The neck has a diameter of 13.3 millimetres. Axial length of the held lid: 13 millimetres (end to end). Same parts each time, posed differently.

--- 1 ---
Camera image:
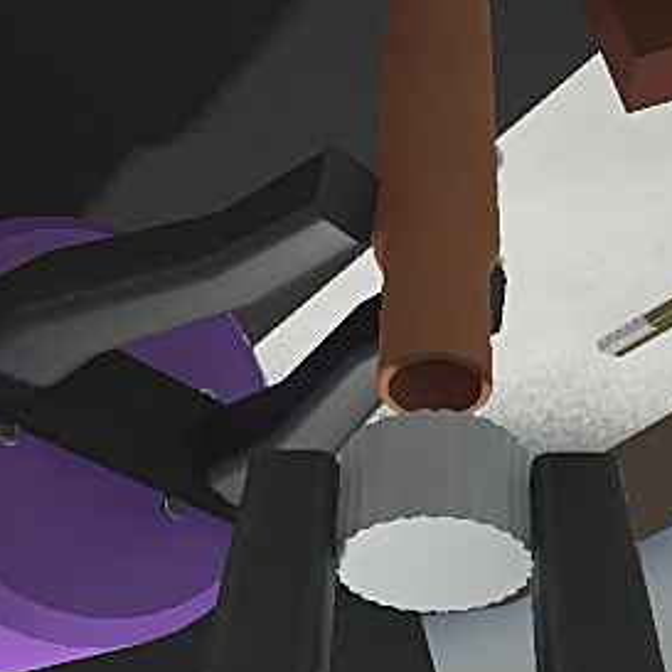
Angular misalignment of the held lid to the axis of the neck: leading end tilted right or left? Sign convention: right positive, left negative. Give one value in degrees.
0
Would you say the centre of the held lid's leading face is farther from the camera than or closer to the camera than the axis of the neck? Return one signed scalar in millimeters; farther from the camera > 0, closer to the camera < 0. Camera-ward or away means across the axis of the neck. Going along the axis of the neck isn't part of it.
0.0
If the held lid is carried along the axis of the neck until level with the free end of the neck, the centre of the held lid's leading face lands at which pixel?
[434, 389]

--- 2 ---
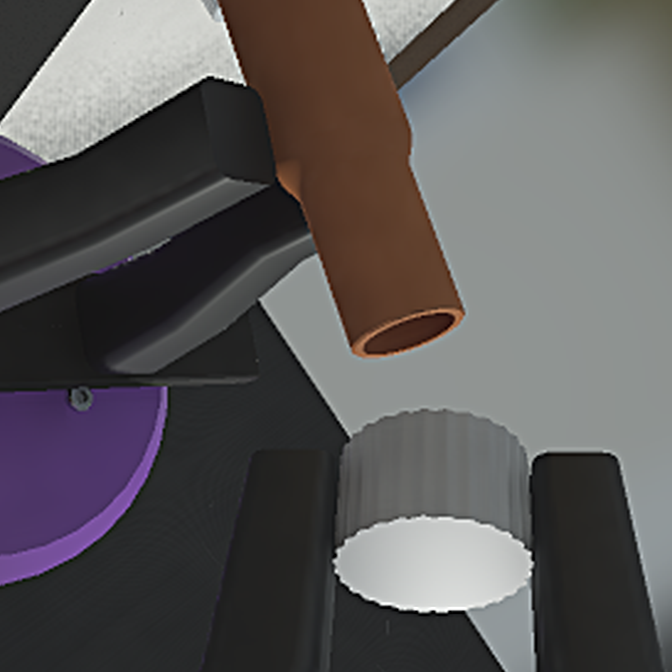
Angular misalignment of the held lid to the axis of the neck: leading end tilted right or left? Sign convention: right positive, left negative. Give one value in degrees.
+16
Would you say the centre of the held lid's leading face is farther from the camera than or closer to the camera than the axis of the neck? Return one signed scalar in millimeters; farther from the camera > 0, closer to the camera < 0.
+1.2
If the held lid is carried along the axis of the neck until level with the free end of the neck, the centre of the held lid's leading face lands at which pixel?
[391, 343]

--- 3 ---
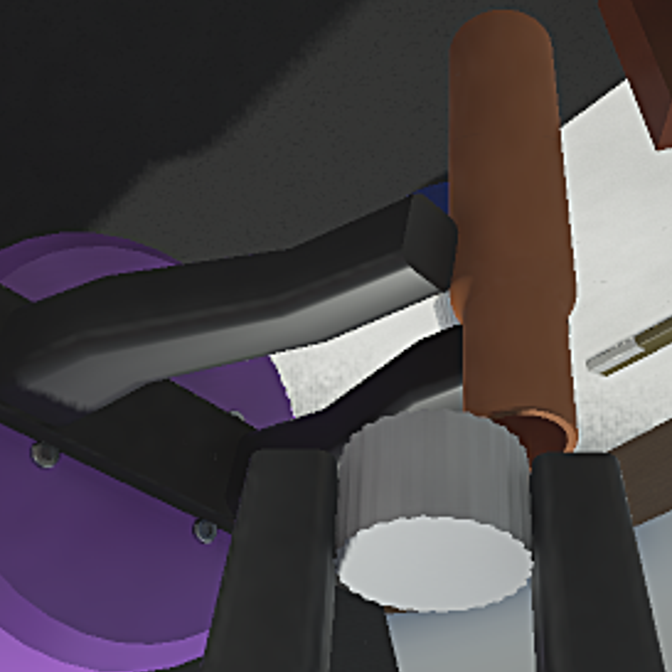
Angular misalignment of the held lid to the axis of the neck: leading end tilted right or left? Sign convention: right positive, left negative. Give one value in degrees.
0
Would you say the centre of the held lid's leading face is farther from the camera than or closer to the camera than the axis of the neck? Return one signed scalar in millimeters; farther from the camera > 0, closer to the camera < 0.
-5.5
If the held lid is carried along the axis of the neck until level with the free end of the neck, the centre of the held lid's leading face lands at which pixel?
[434, 416]

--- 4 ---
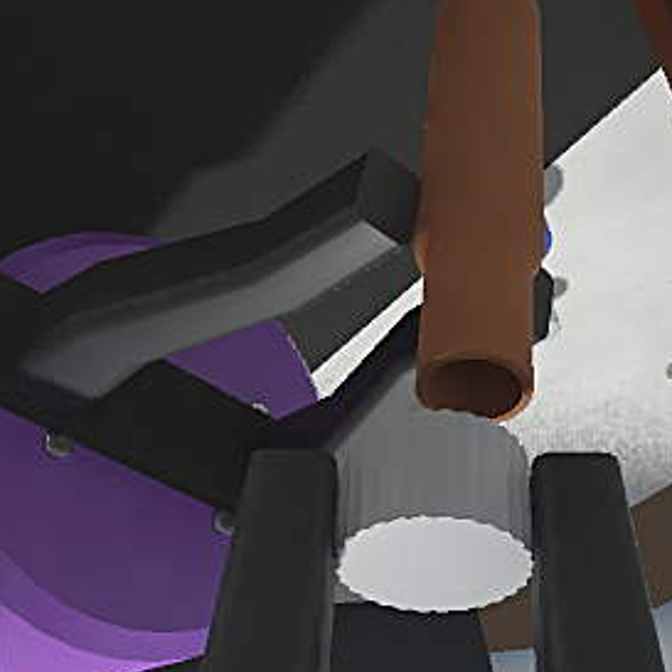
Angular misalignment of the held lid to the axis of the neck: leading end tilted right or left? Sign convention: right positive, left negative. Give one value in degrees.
-3
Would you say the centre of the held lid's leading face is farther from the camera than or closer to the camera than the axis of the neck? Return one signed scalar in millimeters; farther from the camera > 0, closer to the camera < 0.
+2.7
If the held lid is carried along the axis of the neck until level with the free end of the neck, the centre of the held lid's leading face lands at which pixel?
[438, 404]

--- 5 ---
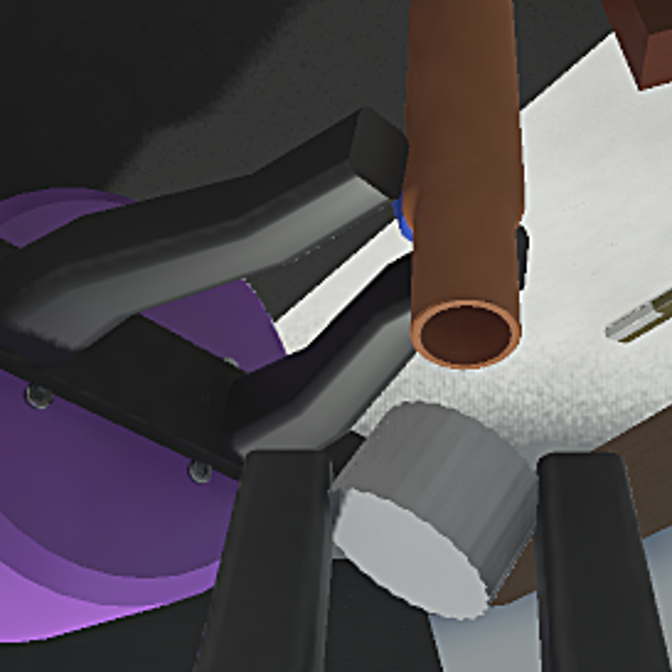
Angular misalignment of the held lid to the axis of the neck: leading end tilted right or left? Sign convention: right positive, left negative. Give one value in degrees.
+30
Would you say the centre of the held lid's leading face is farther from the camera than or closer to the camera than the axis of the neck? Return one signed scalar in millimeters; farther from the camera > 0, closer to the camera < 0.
-0.1
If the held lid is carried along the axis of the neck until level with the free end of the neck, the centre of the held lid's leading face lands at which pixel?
[460, 336]
